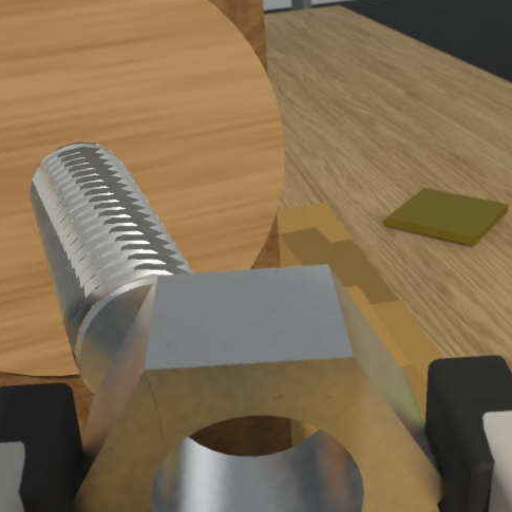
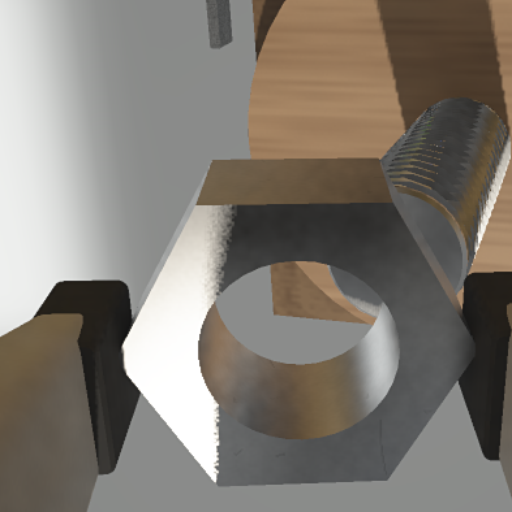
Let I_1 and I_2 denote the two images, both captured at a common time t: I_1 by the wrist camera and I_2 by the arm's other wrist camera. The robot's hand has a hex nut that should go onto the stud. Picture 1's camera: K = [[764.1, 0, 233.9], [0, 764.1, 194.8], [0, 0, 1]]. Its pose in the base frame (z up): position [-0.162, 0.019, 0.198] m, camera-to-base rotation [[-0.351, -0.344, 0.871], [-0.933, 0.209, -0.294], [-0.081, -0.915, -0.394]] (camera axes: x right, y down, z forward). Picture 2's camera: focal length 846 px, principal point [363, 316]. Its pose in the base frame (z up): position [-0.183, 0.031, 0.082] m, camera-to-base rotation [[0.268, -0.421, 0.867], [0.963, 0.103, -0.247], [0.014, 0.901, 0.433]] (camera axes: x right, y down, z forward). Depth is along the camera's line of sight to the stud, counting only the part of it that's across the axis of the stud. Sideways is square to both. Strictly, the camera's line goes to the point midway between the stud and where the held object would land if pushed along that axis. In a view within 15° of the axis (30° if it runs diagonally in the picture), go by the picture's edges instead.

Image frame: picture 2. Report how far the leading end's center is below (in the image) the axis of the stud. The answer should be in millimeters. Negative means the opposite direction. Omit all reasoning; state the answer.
0

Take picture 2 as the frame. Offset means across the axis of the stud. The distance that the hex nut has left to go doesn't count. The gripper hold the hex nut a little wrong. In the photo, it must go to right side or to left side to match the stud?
Right side

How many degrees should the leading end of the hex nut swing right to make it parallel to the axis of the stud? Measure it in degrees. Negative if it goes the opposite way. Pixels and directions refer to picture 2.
18

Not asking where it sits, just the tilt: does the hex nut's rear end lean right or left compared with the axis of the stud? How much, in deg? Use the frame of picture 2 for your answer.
Right, 18°
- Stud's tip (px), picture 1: [151, 346]
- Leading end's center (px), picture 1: [250, 388]
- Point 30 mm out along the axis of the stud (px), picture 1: [210, 477]
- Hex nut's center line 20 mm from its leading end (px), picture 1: [257, 497]
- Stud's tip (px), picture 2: [394, 258]
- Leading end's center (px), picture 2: [299, 289]
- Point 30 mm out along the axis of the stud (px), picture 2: [343, 344]
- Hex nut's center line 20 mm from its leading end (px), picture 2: [299, 353]
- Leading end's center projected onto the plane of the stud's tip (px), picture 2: [330, 250]
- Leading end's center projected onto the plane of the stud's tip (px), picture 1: [216, 332]
